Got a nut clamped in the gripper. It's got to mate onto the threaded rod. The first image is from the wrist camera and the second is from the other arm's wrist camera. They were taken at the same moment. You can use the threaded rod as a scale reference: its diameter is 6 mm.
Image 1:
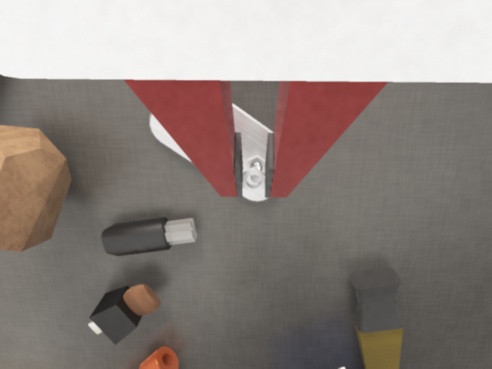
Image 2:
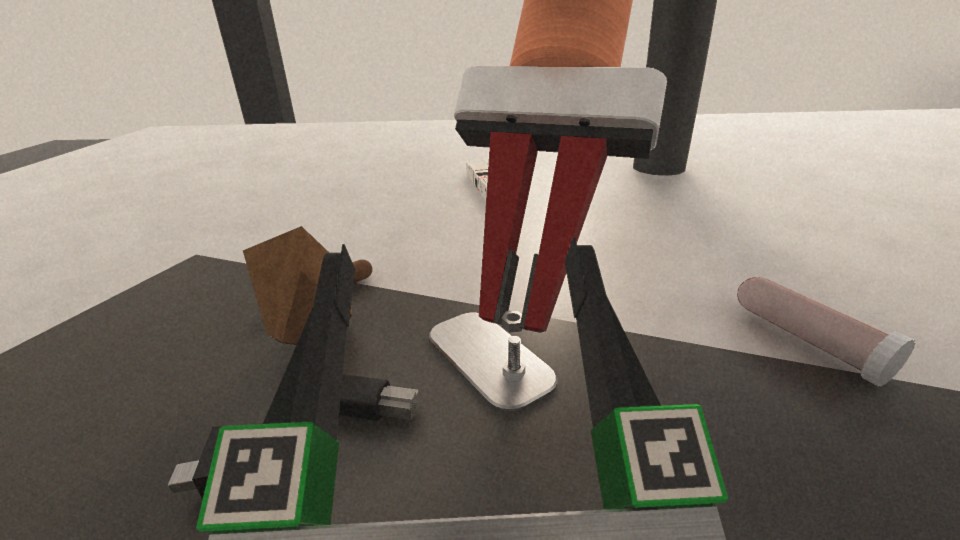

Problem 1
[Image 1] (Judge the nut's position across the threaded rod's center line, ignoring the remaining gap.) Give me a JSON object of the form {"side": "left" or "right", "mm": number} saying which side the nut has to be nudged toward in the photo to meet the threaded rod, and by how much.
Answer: {"side": "right", "mm": 1}
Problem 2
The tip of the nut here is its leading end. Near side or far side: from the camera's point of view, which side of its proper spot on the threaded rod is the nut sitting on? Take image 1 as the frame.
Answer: Near side
